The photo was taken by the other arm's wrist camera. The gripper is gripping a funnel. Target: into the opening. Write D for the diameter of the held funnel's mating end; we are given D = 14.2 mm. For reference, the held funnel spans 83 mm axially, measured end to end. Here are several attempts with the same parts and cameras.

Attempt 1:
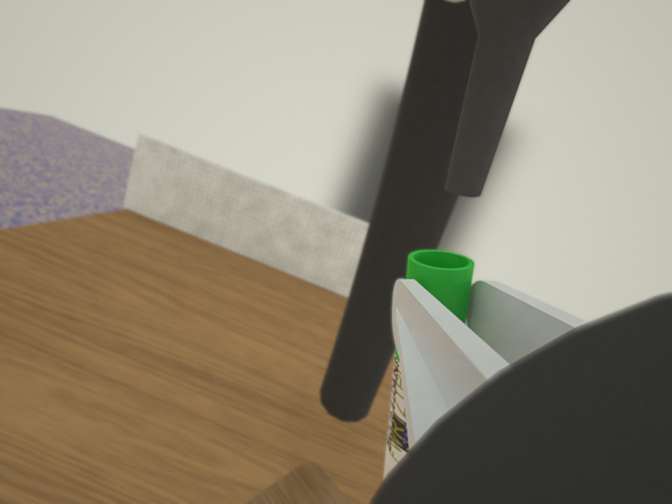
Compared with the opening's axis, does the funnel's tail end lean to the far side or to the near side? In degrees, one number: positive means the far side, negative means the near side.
-9
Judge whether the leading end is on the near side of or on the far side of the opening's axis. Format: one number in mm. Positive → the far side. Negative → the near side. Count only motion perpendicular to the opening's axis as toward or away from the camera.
-1.8
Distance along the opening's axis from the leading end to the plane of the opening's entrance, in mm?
24.3 mm

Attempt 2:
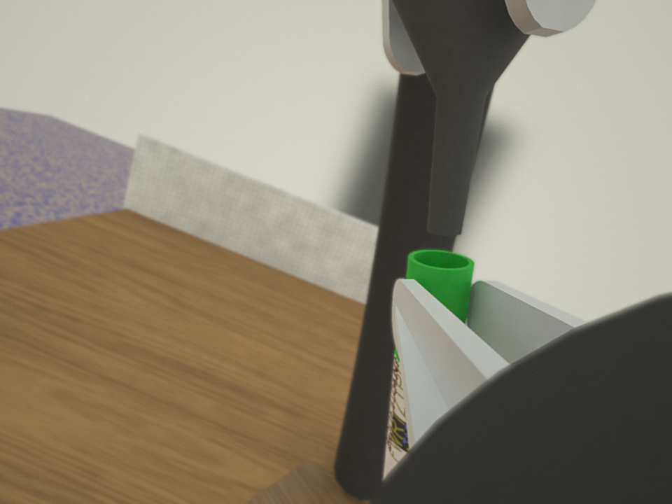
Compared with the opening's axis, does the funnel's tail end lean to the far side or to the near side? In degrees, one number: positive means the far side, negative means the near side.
0
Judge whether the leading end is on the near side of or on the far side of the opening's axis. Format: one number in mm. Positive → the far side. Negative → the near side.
0.0
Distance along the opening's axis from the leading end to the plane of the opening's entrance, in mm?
9.9 mm

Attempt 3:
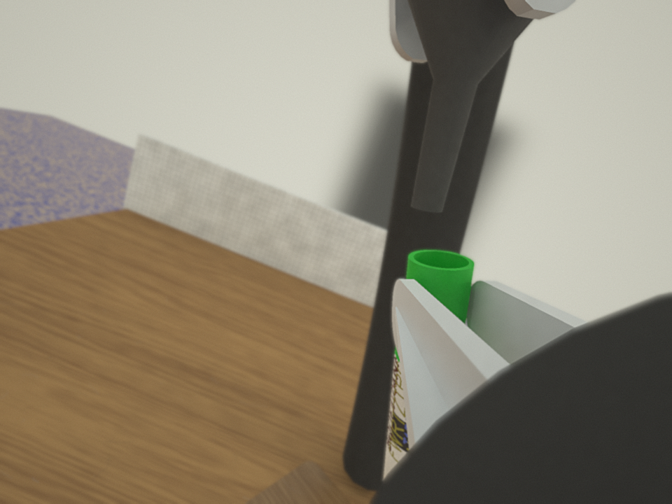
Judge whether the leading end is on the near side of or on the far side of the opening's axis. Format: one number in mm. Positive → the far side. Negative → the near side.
9.1
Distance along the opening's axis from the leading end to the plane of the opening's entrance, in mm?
15.9 mm

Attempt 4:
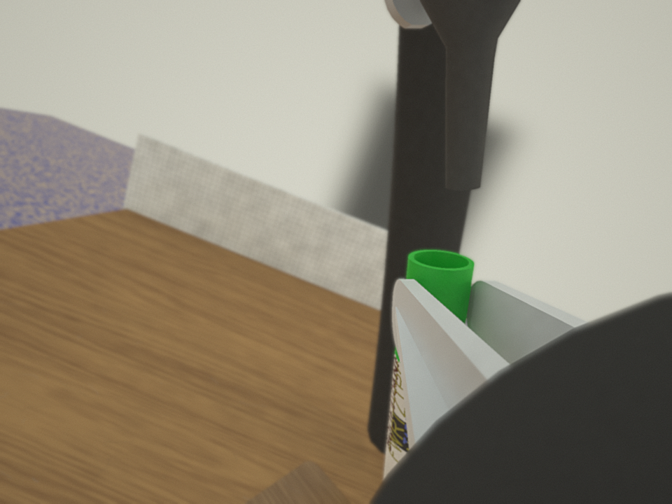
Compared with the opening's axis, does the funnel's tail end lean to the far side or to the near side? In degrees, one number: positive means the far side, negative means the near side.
-6
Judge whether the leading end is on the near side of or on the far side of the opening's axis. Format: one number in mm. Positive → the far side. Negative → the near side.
6.1
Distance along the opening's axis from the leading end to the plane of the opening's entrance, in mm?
24.8 mm
